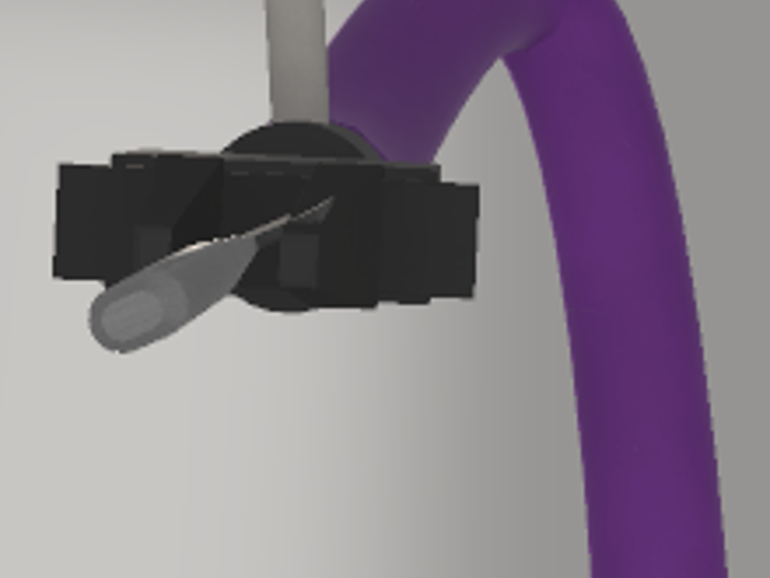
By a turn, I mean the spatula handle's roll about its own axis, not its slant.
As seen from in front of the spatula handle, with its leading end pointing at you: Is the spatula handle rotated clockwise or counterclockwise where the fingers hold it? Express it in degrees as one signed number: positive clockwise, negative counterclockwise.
-26

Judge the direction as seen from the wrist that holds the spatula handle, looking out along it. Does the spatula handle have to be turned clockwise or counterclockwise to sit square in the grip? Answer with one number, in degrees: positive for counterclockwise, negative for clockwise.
26

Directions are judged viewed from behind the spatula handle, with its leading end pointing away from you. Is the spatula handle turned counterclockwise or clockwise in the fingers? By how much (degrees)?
clockwise, 26°

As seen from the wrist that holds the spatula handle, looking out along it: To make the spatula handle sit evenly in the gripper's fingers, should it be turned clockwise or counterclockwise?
counterclockwise
